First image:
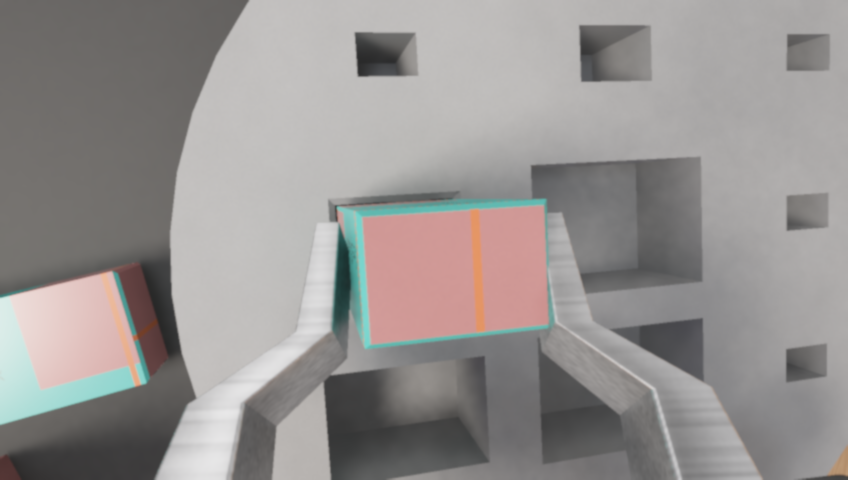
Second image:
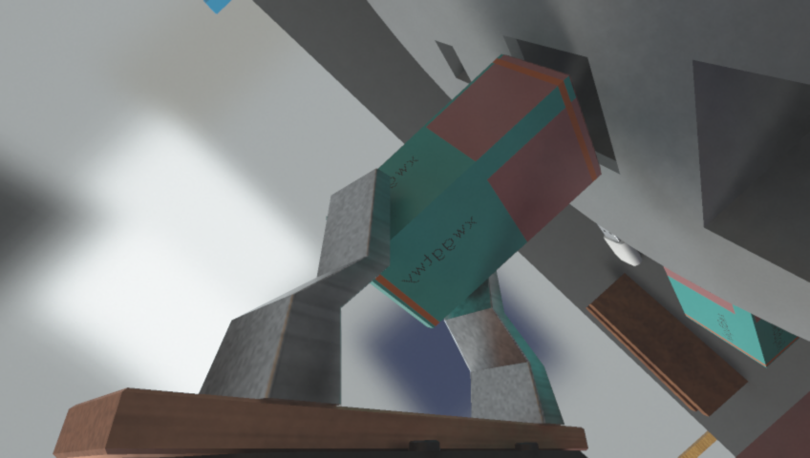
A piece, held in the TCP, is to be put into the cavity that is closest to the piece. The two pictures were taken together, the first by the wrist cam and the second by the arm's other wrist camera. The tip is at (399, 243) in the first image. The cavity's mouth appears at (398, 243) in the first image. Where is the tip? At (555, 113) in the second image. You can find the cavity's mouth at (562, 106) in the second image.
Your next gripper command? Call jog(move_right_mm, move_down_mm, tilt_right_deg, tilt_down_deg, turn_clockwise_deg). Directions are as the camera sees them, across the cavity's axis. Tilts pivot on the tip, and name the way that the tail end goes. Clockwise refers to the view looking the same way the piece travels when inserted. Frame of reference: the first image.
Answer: jog(0.1, 0.1, 0, 0, 0)
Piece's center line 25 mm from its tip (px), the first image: (416, 251)
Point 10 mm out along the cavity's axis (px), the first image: (404, 246)
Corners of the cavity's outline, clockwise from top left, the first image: (335, 205), (454, 197), (458, 279), (341, 290)
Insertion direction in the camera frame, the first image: [-0.21, -0.08, 0.97]
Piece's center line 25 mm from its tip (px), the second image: (484, 178)
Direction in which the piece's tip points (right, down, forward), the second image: [0.73, -0.68, -0.02]
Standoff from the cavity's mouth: 2.5 mm
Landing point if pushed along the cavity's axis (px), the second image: (562, 106)
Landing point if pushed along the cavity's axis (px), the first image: (398, 242)
